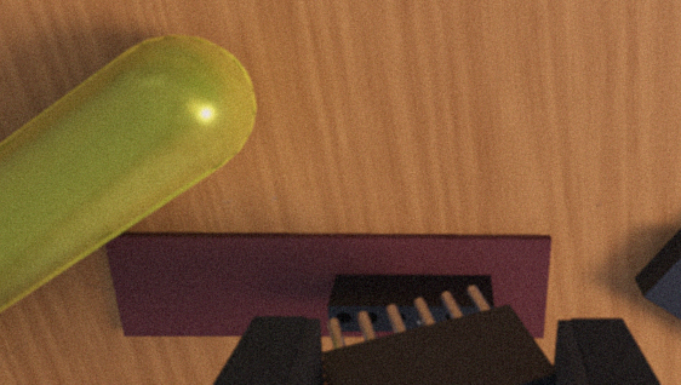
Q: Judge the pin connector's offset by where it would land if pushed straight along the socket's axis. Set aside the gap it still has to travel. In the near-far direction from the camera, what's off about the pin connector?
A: It's too near the camera.

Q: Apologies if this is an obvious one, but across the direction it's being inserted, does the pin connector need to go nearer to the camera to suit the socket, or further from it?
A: further

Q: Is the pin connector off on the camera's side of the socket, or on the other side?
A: the camera's side

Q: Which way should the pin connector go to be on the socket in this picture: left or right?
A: right

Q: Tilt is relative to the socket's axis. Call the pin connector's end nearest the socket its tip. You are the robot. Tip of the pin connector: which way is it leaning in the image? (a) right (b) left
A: b
